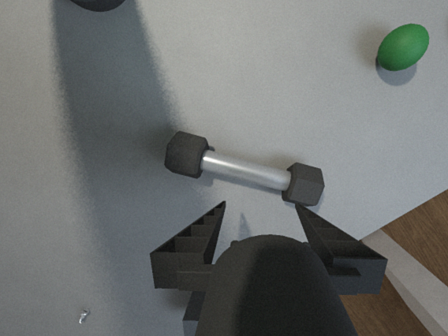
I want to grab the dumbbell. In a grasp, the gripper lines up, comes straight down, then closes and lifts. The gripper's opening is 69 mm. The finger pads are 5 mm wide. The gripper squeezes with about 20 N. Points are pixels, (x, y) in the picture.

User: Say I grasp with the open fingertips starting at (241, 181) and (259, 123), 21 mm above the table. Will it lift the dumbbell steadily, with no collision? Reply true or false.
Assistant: true
